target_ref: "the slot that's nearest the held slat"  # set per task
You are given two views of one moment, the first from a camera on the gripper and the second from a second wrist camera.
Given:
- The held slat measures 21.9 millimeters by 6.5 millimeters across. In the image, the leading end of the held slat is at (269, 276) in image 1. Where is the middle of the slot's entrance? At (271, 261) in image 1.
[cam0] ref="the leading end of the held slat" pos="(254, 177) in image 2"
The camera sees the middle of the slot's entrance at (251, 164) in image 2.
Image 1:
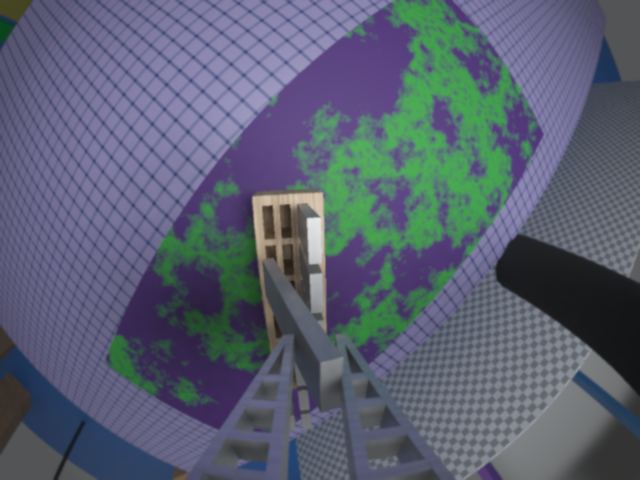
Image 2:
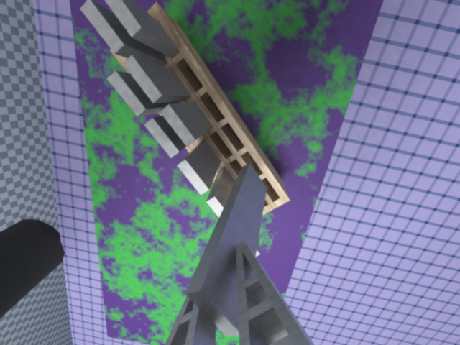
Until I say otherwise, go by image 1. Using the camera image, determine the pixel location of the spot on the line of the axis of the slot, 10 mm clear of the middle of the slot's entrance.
(271, 266)
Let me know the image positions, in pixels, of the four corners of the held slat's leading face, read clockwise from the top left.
(262, 259), (273, 257), (275, 292), (265, 294)
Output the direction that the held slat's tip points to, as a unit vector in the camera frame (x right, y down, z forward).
[-0.37, -0.23, 0.90]
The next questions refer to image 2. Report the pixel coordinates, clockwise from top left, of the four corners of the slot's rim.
(240, 155), (247, 150), (263, 173), (255, 178)
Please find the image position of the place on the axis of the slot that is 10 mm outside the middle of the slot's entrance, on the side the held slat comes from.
(252, 168)
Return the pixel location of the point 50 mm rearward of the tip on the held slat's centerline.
(239, 228)
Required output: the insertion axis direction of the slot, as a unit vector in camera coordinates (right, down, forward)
[0.08, -0.35, 0.93]
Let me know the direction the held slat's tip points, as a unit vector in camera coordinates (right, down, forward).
[0.24, -0.45, 0.86]
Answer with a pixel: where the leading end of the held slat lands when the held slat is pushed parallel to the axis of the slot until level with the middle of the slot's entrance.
(253, 164)
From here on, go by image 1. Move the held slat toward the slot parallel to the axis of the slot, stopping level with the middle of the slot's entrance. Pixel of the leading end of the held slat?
(270, 260)
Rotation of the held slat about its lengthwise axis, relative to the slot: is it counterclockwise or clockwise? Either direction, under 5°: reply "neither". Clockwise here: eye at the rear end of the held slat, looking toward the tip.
neither
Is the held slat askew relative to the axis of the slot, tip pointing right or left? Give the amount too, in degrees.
left, 12°
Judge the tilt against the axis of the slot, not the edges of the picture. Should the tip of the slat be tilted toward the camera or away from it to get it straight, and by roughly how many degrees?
Toward the camera, 2°
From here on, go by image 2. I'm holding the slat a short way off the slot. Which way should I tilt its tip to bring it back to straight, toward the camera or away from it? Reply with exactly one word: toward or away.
away
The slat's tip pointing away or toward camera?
toward
